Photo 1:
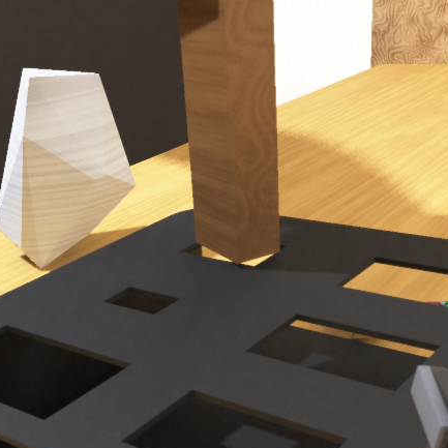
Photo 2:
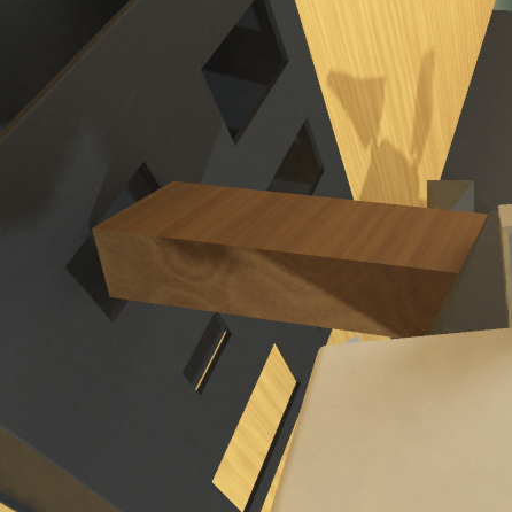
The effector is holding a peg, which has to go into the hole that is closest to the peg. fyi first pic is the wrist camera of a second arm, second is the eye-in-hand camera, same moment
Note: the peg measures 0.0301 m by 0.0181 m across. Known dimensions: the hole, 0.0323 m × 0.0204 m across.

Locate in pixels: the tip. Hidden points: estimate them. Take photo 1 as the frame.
(236, 247)
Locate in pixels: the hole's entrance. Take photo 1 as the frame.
(232, 248)
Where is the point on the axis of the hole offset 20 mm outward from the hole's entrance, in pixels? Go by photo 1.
(229, 197)
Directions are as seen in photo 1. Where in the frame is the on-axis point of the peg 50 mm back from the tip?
(229, 109)
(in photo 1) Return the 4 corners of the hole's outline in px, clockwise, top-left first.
(182, 251), (213, 234), (283, 246), (253, 264)
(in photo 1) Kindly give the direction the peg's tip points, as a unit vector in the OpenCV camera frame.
[0.10, 0.87, 0.48]
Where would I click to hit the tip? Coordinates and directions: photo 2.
(143, 236)
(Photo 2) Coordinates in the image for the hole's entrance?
(128, 240)
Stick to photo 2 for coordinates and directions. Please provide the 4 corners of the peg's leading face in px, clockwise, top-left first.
(91, 228), (172, 181), (184, 242), (109, 297)
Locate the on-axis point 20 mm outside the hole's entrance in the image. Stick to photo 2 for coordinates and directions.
(201, 250)
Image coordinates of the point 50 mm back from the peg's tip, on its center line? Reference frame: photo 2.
(329, 258)
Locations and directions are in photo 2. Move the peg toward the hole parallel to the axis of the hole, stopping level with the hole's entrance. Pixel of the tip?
(137, 235)
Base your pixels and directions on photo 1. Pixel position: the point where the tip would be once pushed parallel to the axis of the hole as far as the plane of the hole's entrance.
(237, 251)
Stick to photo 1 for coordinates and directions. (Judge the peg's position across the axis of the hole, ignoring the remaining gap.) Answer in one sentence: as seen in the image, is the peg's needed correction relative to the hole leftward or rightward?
Its needed correction is leftward.
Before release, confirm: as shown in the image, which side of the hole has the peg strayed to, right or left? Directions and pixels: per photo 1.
Right
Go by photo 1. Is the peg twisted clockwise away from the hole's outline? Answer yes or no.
Yes
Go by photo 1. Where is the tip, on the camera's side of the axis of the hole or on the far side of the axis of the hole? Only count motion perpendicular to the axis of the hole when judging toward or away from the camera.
camera's side
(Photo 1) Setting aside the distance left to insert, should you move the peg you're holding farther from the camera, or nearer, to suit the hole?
Farther
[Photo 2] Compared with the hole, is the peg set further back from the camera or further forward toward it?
Further back
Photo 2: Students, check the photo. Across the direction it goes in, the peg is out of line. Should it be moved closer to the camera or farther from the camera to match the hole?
Closer
